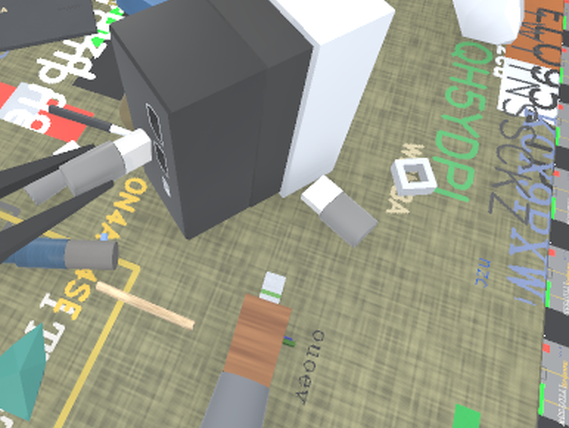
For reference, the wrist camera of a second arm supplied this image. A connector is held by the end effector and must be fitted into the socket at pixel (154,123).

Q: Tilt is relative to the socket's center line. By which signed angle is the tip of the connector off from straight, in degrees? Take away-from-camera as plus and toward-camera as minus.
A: +4°

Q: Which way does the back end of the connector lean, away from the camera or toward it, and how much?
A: Toward the camera, 4 degrees.

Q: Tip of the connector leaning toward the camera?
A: No

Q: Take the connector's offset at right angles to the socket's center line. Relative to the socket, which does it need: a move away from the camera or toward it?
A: toward

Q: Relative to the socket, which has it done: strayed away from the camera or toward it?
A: away

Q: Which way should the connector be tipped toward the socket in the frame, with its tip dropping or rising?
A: dropping

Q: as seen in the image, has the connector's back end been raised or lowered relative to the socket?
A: it's been lowered.

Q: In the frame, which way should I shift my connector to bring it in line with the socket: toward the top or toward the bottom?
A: top
